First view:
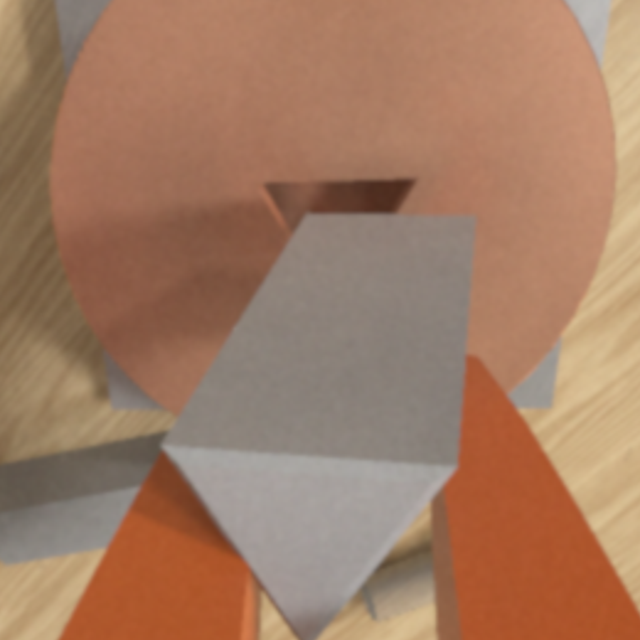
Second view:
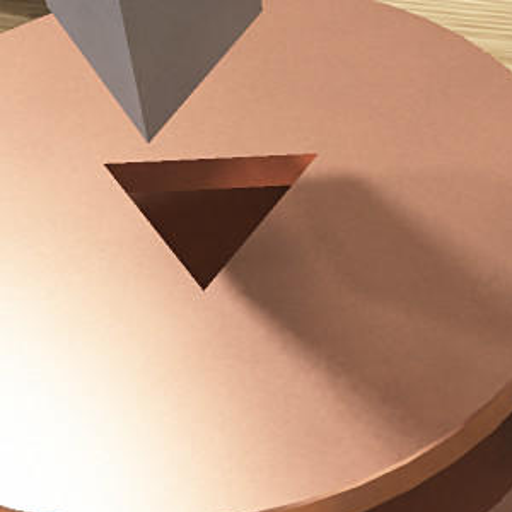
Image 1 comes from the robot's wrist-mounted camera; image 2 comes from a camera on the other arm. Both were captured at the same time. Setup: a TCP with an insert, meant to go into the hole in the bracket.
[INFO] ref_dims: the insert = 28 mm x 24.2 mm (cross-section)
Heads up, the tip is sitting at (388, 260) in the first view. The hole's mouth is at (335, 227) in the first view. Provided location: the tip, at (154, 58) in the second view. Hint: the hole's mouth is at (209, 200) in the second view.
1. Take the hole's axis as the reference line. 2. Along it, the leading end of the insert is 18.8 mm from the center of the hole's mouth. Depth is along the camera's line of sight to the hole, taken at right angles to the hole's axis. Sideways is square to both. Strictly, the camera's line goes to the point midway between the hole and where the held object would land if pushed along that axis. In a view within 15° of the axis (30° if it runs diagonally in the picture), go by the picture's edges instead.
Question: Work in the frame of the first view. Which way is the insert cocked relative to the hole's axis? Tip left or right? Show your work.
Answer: Tip at (388, 260)
50 mm back along its center line: (350, 383)
If it were straight, that would be at (406, 383)
The difference has a component of 56.0 px left
At about 7.99 px/mm, that's 56.0 / 7.99 = 7.0 mm
Its back end leans asin(7.0 / 50) = 8° that way, so its tip points right
Final answer: Right

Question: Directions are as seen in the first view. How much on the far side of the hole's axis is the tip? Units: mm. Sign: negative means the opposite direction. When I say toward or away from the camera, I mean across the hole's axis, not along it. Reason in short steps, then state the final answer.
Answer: The first view: tip at (388, 260), hole at (335, 227)
The second view: tip at (154, 58), hole at (209, 200)
Let g be the gap along the axis, d the offset away from the first view's camera, and s the offset to the right in the first view
s ≈ 9.1 mm
In the first view it looks 5.4 mm out along the axis: 0.27 g + 0.96 d - 0.09 s = 5.4
In the second view it looks 19.8 mm out along the axis: 0.73 g + 0.27 d + 0.63 s = 19.8
Solving: g = 18.8 mm, d = 1.2 mm
Final answer: +1.2

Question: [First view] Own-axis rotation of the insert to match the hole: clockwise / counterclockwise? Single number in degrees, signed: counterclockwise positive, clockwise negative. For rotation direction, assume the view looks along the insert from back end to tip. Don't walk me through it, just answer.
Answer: 0

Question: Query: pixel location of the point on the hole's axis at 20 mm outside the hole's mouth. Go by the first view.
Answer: (334, 260)

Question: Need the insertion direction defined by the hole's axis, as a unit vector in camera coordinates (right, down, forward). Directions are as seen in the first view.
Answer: [0.09, -0.53, 0.84]

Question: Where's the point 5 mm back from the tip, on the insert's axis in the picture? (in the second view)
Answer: (149, 31)

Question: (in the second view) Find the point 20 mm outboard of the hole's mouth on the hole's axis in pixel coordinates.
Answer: (182, 90)

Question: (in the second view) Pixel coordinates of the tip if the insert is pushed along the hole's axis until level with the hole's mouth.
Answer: (181, 162)

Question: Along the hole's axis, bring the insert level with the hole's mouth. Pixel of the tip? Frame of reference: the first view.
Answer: (384, 229)

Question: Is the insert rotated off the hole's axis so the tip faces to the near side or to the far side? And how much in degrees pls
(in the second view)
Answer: 8 deg to the far side

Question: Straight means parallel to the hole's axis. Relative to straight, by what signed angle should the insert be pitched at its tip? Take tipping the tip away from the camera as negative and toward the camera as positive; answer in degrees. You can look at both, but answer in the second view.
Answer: +8°
